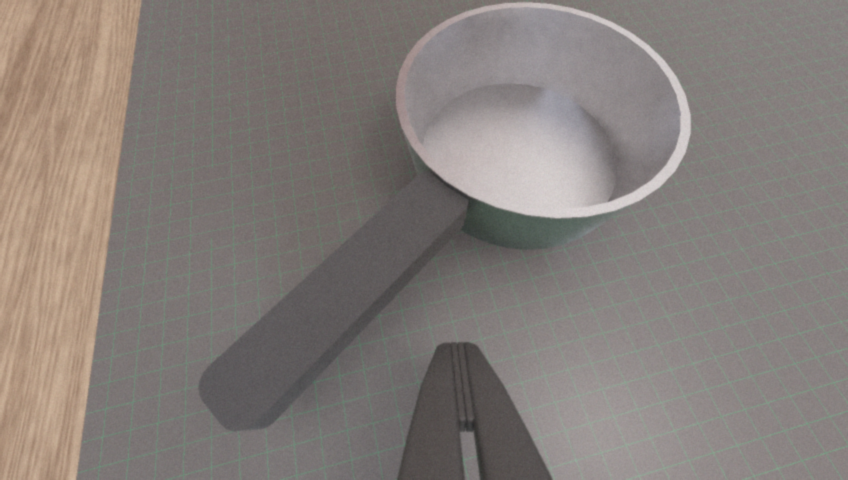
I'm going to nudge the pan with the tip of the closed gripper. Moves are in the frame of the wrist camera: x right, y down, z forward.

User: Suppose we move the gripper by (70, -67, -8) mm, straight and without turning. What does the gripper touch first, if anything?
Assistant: Nothing

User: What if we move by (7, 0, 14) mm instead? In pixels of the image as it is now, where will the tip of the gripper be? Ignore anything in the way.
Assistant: (471, 335)

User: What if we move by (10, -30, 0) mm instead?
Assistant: (488, 252)

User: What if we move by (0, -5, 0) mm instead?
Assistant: (456, 331)
